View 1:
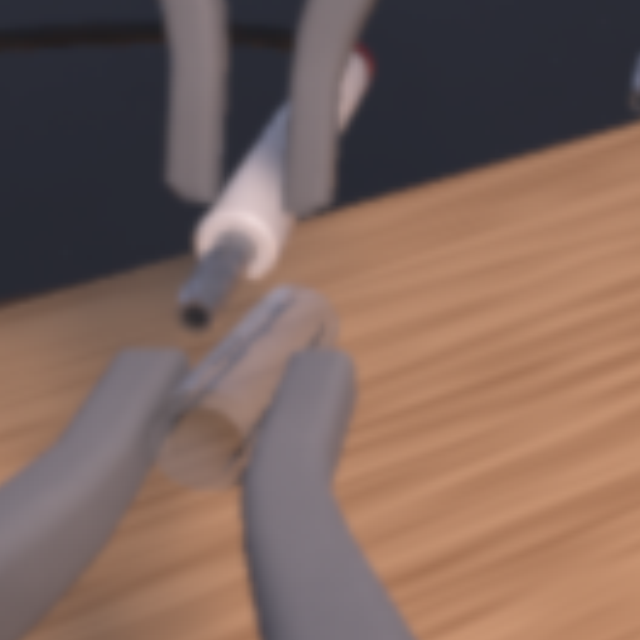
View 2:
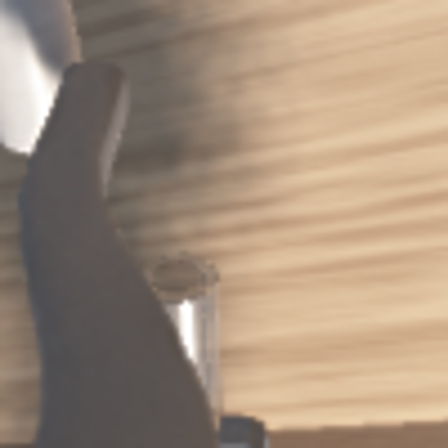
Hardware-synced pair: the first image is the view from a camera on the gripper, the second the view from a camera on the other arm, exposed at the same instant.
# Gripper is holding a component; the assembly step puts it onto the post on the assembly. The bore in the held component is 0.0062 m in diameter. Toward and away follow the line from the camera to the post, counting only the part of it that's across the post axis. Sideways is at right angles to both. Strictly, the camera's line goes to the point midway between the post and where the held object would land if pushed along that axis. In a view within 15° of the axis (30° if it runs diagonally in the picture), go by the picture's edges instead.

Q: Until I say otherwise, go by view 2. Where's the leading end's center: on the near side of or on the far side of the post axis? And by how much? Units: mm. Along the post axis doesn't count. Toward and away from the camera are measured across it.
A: 5.2 mm to the near side

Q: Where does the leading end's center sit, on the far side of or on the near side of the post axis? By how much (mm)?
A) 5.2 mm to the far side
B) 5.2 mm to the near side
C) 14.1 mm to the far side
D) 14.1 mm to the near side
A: B

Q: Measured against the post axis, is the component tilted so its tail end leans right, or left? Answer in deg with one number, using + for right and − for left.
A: -5
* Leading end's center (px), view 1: [297, 325]
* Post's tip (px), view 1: [195, 316]
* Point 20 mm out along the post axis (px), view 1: [144, 400]
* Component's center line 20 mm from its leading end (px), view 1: [254, 379]
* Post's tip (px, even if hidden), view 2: [76, 251]
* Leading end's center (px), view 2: [177, 276]
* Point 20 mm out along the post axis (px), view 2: [101, 351]
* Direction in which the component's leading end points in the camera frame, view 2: [0.05, -0.87, -0.50]
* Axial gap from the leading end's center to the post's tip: 3.0 mm
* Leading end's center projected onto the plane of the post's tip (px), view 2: [175, 260]
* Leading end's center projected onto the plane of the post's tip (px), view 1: [302, 313]

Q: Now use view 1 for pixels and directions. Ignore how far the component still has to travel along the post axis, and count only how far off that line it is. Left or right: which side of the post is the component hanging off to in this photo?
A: right

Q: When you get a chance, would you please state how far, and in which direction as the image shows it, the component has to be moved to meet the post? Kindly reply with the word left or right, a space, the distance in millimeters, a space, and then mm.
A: left 10.5 mm
